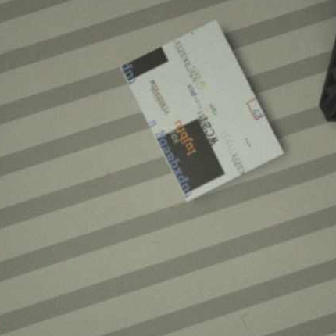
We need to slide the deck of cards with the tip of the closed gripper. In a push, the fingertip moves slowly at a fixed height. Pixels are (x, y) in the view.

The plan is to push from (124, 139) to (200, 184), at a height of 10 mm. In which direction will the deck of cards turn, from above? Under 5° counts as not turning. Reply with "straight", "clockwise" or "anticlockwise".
anticlockwise
